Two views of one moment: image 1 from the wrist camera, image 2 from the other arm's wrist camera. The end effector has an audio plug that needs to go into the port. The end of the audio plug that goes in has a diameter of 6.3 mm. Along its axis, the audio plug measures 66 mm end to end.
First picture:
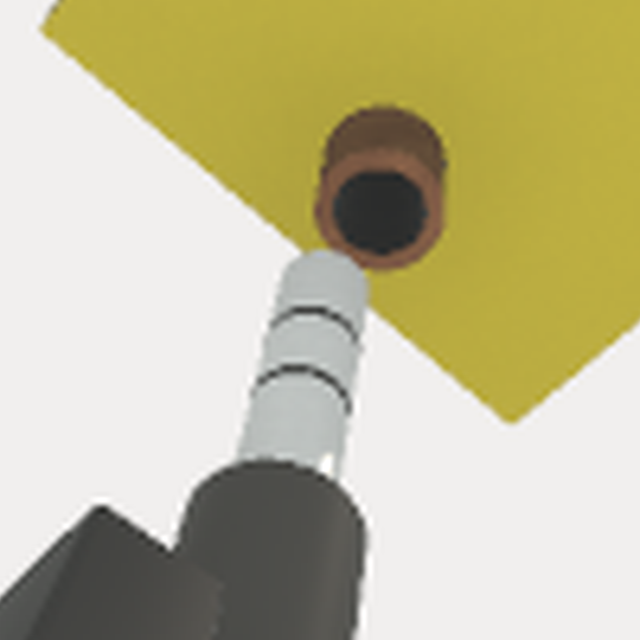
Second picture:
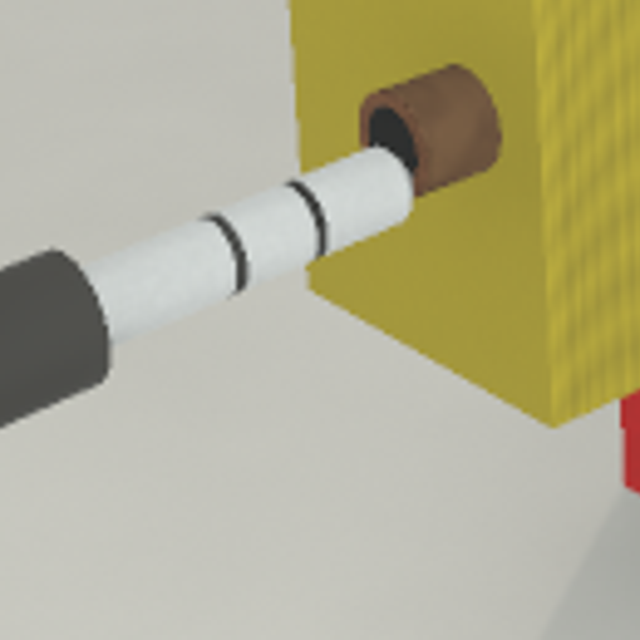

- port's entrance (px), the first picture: [380, 212]
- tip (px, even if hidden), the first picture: [325, 285]
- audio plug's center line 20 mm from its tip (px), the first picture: [294, 439]
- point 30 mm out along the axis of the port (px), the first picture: [358, 455]
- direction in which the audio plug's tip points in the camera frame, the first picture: [0.07, -0.61, 0.79]
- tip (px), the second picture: [396, 180]
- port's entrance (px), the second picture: [392, 145]
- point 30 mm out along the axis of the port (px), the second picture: [76, 262]
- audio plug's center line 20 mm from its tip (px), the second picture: [186, 269]
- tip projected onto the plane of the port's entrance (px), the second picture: [433, 166]
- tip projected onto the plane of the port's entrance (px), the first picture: [328, 259]
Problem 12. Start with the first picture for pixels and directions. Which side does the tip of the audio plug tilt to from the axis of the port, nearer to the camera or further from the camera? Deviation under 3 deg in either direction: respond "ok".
ok
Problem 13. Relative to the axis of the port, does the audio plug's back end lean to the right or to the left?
left
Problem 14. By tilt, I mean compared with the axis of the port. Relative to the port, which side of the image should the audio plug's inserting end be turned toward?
Left
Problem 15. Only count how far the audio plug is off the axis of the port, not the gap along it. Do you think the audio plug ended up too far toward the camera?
No
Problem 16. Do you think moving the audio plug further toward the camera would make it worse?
No
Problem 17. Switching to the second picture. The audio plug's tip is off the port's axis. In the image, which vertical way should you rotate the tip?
Down
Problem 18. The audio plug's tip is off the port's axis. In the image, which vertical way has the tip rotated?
Up
